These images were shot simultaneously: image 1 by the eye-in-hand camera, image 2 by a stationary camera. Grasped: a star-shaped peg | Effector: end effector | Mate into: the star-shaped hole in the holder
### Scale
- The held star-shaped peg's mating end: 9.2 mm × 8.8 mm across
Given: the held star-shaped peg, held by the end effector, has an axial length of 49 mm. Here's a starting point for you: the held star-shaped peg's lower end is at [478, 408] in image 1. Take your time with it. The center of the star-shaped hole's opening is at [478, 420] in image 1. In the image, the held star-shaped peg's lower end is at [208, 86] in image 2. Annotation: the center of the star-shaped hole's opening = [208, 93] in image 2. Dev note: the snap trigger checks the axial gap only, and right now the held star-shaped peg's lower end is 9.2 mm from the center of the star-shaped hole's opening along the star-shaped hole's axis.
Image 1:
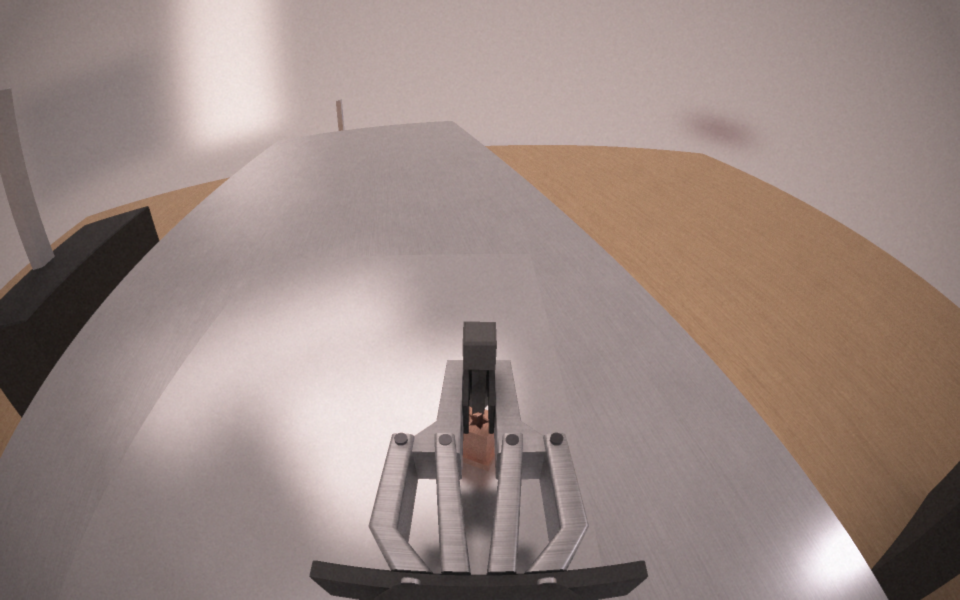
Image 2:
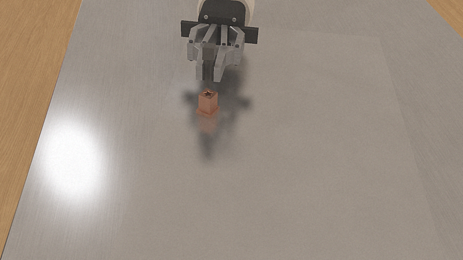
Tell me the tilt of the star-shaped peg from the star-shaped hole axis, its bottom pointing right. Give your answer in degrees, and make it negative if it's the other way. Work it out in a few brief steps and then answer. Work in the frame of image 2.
Bottom at [208, 86]
30 mm back along its center line: [208, 61]
If it were straight, that would be at [208, 63]
The difference has a component of 0.1 px right
At about 0.95 px/mm, that's 0.1 / 0.95 = 0.1 mm
Its top leans asin(0.1 / 30) = 0° that way
=> 0
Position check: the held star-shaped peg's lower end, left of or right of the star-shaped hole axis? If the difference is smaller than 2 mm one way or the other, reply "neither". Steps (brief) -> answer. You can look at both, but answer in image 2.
Bottom at [208, 86], star-shaped hole at [208, 93]
Gap along the axis ≈ 9.2 mm
Pushed straight in, it lands at [208, 93]
Its miss has a component of 0.1 px right
Scale that way ≈ 0.9 px/mm
Offset = 0.1 / 0.9 = 0.1 mm
=> neither
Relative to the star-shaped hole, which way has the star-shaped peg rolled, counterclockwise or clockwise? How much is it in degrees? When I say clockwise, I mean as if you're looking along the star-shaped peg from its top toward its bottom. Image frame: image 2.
23° counterclockwise
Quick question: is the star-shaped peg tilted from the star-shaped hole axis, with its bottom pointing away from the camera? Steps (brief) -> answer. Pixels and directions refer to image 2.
If it were straight, the star-shaped peg would be seen about 54° from end-on
It's seen about 61° from end-on
Its top leans 61 - 54 = 7° away from the camera, so its bottom points towards the camera
=> No
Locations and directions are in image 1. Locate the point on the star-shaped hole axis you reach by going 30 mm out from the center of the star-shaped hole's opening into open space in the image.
[478, 375]
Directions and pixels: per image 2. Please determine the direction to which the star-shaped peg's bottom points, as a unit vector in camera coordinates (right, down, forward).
[-0.05, 0.82, 0.57]
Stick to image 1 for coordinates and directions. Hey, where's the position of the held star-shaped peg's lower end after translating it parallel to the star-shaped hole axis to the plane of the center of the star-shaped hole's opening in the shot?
[478, 420]
